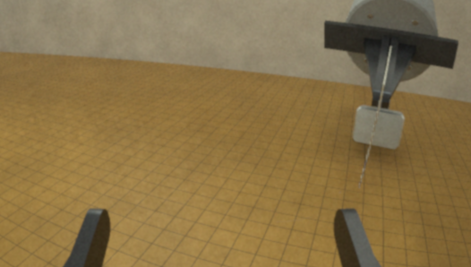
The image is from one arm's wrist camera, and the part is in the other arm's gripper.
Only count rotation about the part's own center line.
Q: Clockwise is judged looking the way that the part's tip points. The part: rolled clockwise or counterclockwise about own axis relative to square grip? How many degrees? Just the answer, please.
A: counterclockwise, 3°

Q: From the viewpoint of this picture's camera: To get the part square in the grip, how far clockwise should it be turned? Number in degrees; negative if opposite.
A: -3

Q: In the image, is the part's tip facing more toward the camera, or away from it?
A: toward

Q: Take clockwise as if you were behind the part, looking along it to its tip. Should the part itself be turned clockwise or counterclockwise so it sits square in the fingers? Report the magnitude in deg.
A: clockwise, 3°
